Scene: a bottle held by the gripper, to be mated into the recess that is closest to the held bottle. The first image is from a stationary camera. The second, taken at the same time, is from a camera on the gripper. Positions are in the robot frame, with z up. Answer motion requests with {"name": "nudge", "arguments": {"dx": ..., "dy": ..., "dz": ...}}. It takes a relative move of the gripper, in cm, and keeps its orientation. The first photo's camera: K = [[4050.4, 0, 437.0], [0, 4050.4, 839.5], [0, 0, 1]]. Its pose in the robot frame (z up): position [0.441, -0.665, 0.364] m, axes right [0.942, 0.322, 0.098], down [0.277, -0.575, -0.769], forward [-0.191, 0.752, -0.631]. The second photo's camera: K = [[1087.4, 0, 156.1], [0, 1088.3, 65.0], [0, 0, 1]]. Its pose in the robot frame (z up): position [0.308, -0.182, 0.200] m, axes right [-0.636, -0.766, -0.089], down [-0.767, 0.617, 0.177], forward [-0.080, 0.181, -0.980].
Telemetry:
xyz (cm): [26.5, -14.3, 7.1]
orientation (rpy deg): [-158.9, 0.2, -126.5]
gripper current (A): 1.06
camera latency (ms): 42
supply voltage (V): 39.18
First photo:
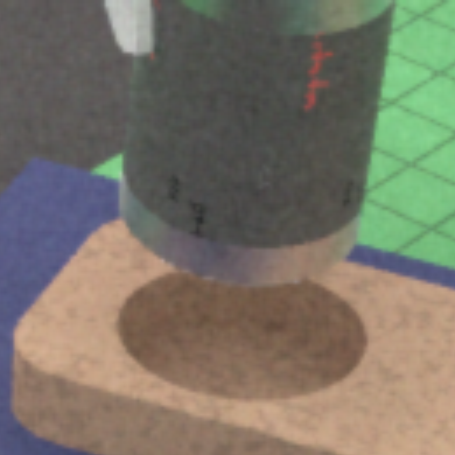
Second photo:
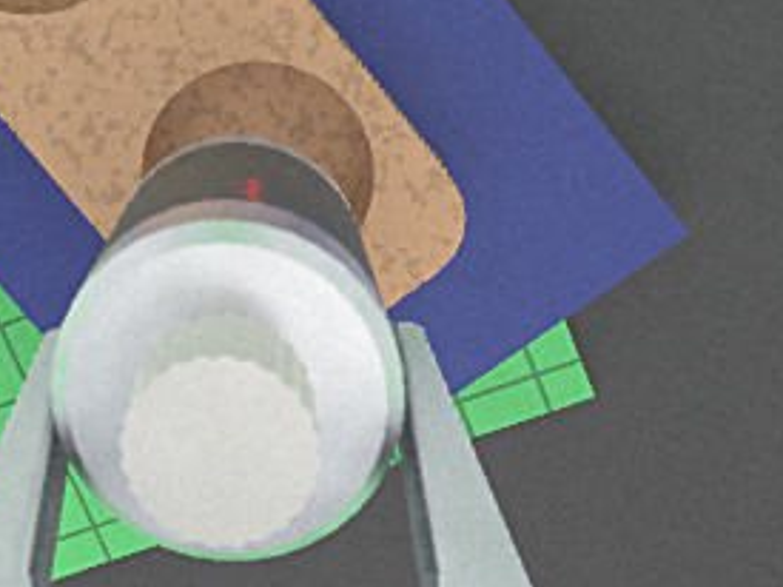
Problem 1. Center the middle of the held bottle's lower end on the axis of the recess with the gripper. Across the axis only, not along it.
{"name": "nudge", "arguments": {"dx": 0.5, "dy": -0.7, "dz": 0.0}}

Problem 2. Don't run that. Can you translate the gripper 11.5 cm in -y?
{"name": "nudge", "arguments": {"dx": 0.0, "dy": -11.5, "dz": 0.0}}
